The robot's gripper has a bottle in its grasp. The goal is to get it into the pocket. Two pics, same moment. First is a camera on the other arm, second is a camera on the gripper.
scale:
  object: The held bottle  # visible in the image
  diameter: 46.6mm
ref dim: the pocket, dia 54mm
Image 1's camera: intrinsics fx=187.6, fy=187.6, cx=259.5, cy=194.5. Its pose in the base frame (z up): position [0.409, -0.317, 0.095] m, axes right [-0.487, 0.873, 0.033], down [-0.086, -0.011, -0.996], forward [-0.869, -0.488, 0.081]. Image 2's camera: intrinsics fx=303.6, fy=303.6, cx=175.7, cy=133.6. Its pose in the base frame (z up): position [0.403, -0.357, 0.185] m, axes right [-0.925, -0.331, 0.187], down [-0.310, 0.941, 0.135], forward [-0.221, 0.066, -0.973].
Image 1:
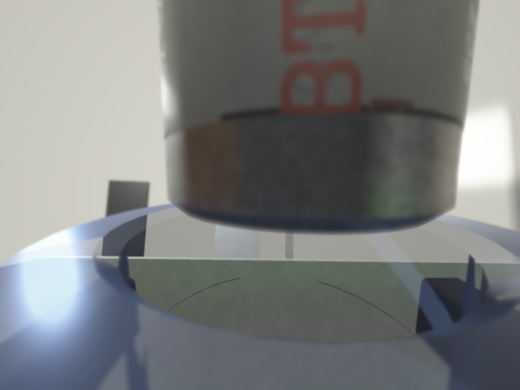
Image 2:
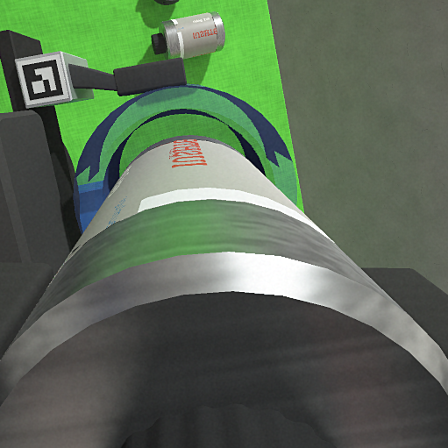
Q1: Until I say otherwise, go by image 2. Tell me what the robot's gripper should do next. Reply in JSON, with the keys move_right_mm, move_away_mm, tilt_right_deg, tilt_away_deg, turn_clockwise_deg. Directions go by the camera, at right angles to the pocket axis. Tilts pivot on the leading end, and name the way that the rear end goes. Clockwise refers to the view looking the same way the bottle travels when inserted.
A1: {"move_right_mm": -1.1, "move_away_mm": -2.2, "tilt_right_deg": 0, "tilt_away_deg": 0, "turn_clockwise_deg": 0}

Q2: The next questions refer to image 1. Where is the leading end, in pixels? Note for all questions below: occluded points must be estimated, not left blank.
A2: [292, 202]

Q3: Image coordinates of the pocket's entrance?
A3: [282, 216]

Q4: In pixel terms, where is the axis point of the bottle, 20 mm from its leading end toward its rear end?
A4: [295, 101]

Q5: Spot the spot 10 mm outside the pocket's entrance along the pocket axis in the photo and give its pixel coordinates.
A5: [283, 167]

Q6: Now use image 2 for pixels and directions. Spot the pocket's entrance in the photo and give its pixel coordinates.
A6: [185, 198]

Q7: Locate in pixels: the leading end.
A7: [189, 208]

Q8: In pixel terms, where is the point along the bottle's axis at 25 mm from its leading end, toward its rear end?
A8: [194, 249]

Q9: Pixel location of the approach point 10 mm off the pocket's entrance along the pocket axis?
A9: [186, 210]

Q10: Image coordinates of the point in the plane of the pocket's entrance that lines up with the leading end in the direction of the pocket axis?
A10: [189, 204]

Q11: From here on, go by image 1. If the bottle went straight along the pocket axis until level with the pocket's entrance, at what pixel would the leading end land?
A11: [292, 215]

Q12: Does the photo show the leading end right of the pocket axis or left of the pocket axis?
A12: right
